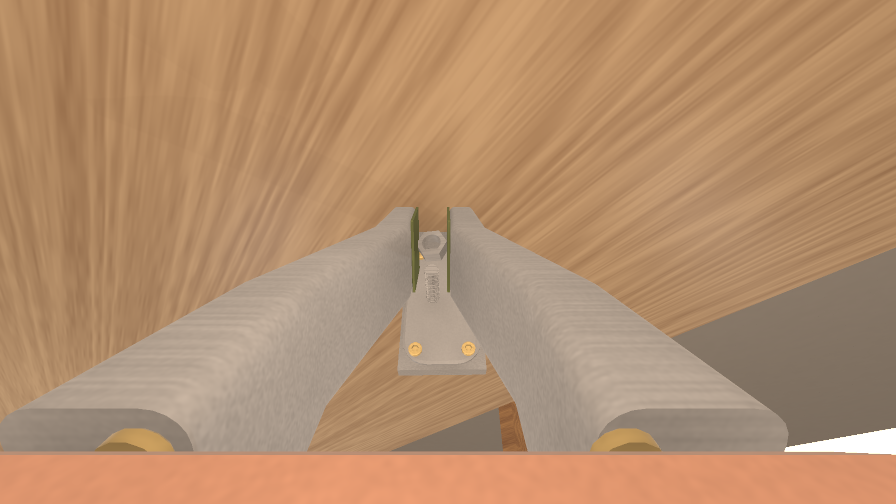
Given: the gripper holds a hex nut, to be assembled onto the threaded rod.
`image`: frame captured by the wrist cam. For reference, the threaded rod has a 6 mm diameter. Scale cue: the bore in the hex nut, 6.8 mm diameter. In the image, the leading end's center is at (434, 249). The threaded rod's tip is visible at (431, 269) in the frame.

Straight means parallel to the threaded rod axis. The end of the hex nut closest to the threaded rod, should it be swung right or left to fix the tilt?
It should be swung left.

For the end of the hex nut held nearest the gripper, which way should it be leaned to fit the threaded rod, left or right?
right

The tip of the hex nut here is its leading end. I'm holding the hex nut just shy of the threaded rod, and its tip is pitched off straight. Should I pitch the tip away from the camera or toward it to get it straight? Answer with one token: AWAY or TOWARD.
TOWARD

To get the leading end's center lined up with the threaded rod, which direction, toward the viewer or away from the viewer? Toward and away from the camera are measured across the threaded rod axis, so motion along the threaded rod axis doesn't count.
away

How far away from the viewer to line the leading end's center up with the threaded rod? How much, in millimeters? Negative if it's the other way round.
3

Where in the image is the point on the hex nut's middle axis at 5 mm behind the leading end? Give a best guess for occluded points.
(431, 242)

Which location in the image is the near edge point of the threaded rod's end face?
(431, 275)

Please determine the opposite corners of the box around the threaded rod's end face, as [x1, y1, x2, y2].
[424, 264, 438, 275]

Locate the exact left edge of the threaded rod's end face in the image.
(424, 270)

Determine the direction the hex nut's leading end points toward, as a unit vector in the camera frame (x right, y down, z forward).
[0.16, 0.53, 0.83]

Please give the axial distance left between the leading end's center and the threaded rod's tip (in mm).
15 mm

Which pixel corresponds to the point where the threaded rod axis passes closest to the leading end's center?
(430, 244)

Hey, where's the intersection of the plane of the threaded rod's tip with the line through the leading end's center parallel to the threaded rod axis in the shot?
(435, 275)

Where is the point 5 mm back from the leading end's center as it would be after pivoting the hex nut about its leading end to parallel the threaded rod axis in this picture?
(433, 240)

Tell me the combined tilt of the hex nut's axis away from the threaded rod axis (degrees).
13°
